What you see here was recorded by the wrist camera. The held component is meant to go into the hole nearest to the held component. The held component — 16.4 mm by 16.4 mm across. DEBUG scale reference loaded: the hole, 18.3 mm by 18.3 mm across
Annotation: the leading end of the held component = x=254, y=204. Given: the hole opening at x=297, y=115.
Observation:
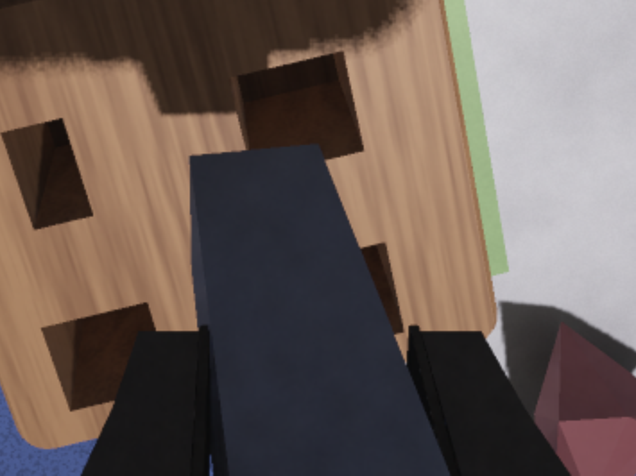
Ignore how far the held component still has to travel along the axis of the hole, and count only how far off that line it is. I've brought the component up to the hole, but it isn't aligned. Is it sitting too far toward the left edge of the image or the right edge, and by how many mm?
The left edge, 8.3 mm
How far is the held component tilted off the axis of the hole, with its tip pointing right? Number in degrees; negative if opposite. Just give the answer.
-4
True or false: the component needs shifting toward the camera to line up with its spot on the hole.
False
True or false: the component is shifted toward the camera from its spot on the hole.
True
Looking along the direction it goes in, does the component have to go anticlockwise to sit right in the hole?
Yes
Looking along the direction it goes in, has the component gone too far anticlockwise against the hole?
No
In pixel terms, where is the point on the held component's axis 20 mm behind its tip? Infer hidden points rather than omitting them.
x=285, y=338
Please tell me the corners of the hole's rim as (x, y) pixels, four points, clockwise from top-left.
x=227, y=78, x=343, y=50, x=364, y=151, x=253, y=177
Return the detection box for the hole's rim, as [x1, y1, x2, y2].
[227, 50, 364, 177]
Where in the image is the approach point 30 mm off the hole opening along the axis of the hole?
x=333, y=264
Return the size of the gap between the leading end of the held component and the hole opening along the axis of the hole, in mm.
21.5
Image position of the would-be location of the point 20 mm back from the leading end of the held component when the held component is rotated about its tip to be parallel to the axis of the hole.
x=271, y=342
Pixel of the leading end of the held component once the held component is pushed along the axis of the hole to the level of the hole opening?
x=242, y=107
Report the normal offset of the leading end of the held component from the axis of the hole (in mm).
8.9
